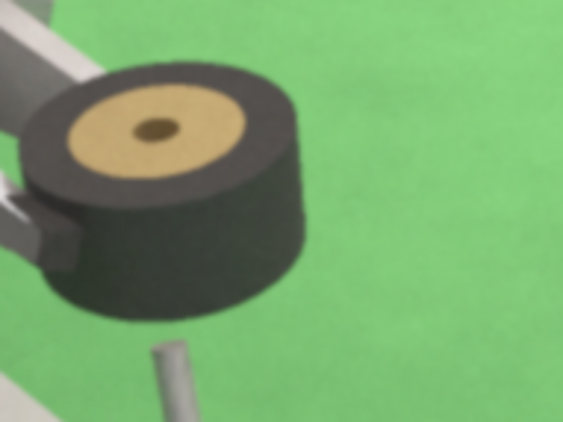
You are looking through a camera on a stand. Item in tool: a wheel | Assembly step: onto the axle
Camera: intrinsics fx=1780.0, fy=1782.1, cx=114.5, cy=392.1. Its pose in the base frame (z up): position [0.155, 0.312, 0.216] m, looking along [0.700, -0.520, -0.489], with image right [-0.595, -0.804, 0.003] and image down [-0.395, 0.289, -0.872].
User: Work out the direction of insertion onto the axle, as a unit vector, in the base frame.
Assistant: [-0.31, 0.00, -0.95]

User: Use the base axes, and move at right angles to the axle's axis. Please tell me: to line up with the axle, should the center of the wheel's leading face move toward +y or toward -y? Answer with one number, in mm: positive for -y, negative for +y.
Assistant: 0.6

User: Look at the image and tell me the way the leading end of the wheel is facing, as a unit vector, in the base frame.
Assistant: [0.05, -0.20, -0.98]

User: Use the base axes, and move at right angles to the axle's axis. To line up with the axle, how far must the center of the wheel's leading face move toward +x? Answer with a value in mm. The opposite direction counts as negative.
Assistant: 6.4

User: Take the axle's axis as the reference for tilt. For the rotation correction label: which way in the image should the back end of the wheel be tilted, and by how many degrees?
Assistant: Left, 2°

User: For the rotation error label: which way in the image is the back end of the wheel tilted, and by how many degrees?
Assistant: Right, 2°

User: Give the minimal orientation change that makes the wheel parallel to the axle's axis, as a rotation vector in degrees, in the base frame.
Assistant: [11, 21, -4]

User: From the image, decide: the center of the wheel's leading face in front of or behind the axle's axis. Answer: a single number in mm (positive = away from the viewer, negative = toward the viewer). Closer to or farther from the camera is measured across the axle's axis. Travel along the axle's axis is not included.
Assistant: -5.9

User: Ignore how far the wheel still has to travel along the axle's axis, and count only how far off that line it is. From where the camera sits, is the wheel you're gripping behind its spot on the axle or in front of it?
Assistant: In front

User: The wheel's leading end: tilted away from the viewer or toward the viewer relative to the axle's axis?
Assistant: away

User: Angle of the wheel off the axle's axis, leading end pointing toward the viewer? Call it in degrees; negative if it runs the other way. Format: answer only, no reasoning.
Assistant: -24

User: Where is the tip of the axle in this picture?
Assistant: (168,345)

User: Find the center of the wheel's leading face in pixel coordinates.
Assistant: (171,245)

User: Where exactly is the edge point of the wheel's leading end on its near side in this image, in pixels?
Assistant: (184,324)

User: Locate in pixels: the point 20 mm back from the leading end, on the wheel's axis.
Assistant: (157,136)

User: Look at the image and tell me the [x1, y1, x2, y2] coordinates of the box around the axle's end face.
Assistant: [149, 339, 187, 350]

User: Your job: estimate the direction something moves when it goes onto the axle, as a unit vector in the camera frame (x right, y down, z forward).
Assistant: [0.18, 0.95, 0.25]

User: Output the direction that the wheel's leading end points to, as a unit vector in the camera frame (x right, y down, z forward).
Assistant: [0.13, 0.78, 0.62]

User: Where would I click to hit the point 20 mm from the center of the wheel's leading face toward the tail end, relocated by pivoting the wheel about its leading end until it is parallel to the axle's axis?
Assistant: (149,120)

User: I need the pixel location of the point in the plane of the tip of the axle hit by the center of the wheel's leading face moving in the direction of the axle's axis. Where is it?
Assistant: (190,349)
